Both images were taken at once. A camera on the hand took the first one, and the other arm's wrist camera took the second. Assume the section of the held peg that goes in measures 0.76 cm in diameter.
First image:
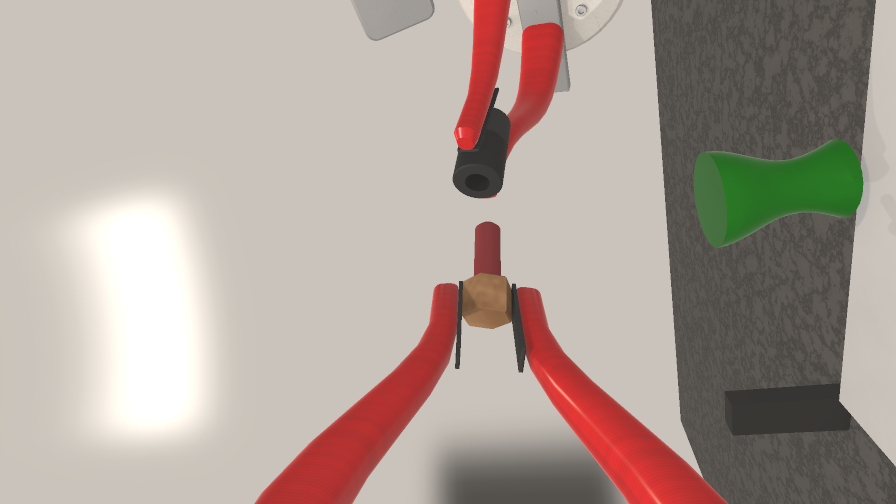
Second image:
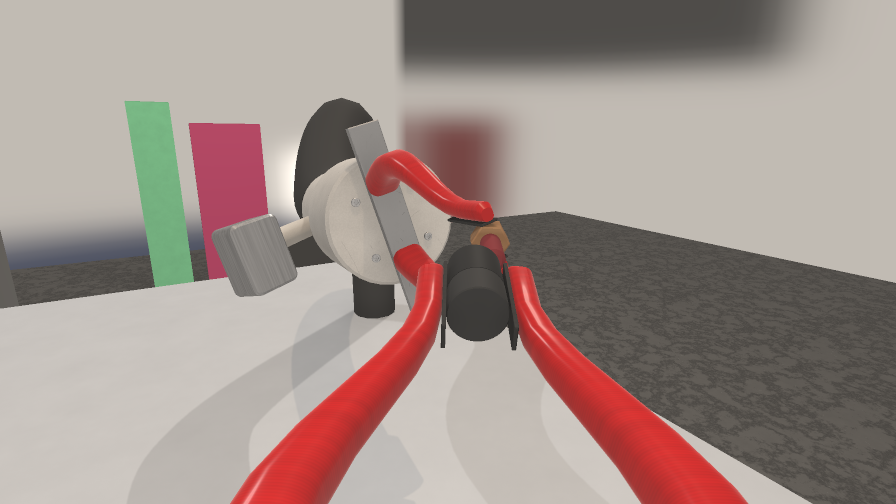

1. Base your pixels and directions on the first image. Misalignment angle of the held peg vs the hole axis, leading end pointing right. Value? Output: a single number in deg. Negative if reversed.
-6
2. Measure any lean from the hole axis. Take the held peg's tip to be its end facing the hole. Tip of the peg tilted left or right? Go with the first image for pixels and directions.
Left
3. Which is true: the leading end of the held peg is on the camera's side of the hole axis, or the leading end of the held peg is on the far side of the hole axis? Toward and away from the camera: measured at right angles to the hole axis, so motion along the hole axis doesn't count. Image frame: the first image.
Far side
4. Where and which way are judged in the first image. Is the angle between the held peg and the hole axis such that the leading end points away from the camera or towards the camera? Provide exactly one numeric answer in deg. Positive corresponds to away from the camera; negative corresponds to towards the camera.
1
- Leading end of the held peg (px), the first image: (487, 226)
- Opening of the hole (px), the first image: (477, 182)
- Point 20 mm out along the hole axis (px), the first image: (467, 236)
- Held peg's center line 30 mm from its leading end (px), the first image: (486, 317)
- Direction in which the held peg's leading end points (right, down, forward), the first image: [0.06, -0.84, 0.54]
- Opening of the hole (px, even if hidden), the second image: (473, 268)
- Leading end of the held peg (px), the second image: (494, 261)
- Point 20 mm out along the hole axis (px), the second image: (471, 242)
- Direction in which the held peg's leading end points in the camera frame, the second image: [-0.03, 0.30, -0.95]
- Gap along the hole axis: 11.5 mm
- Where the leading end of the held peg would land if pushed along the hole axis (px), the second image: (497, 278)
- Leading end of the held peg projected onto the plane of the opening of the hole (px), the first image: (492, 197)
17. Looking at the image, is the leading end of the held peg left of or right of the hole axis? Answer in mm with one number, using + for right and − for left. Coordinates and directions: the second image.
6.5
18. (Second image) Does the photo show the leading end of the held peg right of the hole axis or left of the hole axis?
Right
